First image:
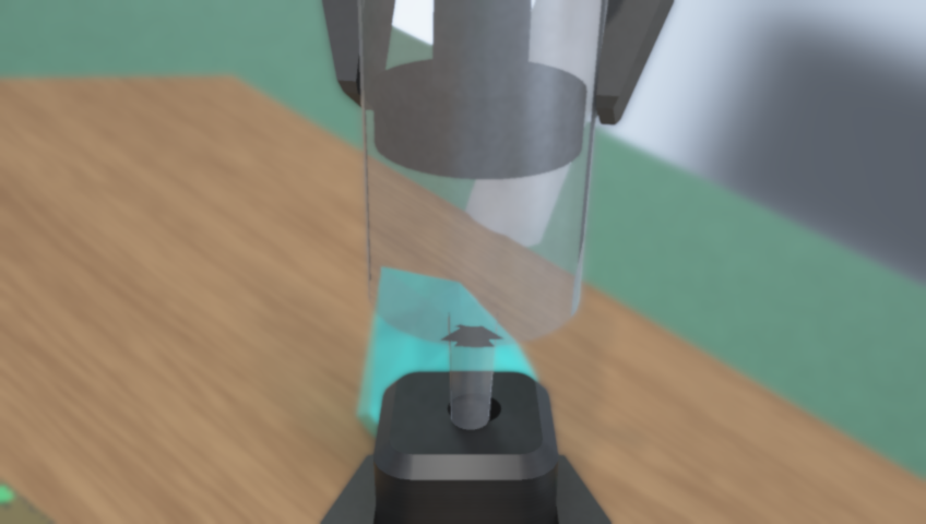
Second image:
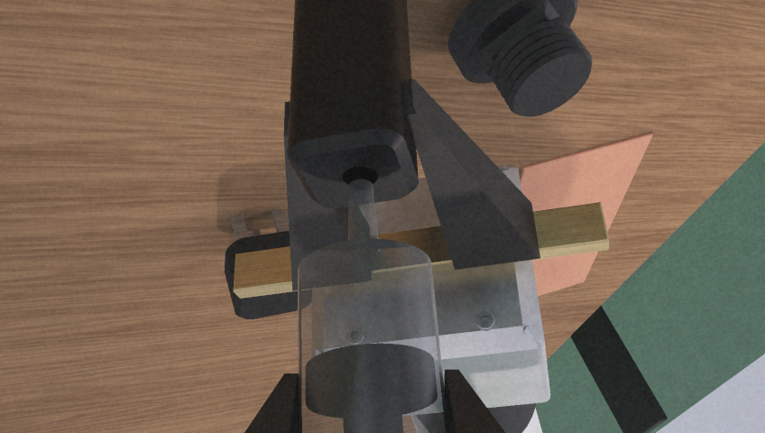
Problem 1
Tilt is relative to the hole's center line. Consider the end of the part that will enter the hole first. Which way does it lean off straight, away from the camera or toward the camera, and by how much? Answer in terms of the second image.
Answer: Toward the camera, 2°

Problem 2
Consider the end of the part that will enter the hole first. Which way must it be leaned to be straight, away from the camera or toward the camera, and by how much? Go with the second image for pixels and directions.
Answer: Away from the camera, 2°

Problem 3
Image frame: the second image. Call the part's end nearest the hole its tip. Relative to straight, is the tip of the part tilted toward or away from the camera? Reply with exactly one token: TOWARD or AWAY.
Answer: TOWARD

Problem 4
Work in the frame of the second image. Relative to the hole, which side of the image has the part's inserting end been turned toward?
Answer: Left

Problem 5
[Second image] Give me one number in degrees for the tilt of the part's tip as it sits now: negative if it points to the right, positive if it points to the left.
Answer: +2°

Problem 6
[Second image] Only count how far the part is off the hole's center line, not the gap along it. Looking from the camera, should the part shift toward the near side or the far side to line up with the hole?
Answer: Near side

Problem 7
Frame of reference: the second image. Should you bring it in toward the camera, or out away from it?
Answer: In toward the camera

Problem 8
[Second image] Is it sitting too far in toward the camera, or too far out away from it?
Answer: Too far out away from it
